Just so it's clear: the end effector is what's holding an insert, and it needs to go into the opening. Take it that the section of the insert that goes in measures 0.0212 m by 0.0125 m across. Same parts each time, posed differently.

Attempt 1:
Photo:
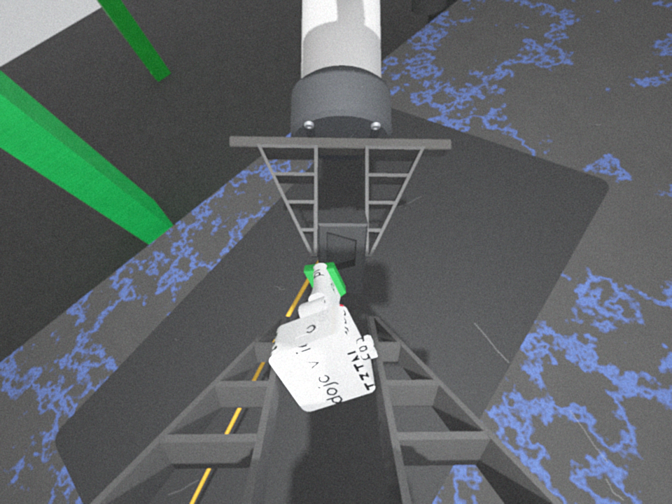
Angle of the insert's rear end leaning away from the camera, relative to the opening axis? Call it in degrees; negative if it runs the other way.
-7

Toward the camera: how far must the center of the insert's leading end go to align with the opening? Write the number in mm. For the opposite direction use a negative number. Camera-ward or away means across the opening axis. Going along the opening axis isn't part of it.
3.3

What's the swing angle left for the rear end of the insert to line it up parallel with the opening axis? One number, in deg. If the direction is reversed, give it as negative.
0

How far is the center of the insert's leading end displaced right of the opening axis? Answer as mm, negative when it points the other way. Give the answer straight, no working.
-7.1

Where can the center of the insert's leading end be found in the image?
(327, 275)

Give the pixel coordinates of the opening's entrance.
(341, 253)

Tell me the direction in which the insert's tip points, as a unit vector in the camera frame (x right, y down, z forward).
[-0.01, -0.42, 0.91]

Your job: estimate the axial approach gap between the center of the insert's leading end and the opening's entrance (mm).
14.1 mm

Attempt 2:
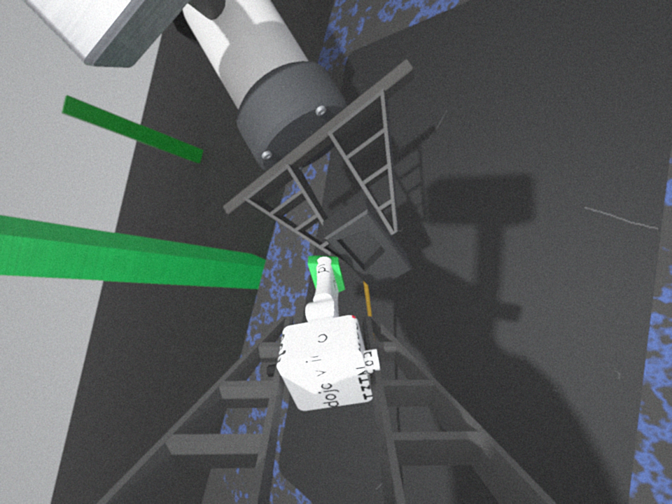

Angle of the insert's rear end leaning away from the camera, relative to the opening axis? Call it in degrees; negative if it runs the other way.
-4

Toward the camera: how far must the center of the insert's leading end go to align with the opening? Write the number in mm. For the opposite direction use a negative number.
2.5

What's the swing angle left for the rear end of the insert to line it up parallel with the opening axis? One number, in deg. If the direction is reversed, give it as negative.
-2

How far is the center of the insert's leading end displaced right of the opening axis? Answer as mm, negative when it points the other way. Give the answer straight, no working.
-18.2

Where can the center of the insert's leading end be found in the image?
(327, 268)

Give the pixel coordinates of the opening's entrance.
(364, 248)

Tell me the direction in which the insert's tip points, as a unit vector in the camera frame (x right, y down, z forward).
[-0.02, -0.53, 0.85]

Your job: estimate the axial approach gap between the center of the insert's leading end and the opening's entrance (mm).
7.2 mm
